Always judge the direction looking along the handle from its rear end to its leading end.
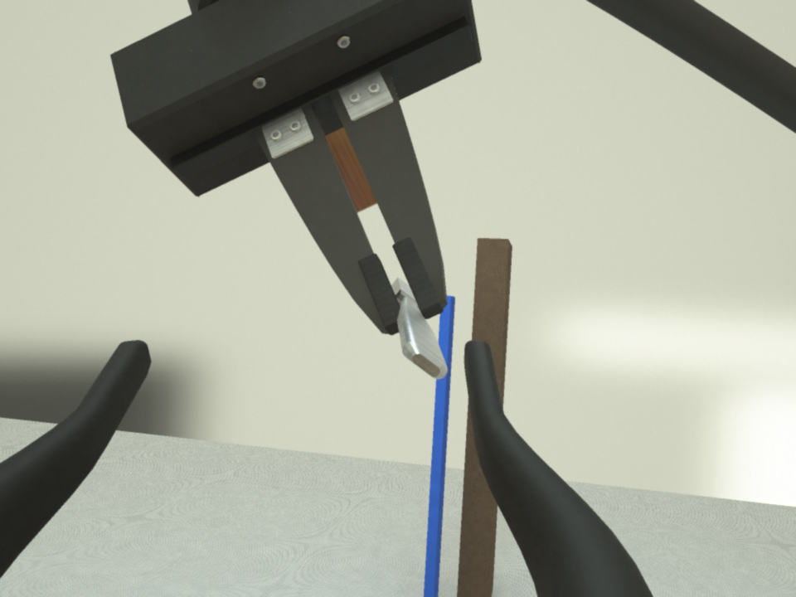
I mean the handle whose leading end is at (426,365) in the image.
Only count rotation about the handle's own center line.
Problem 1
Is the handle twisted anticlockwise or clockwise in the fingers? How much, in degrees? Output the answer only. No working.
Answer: 27 degrees clockwise
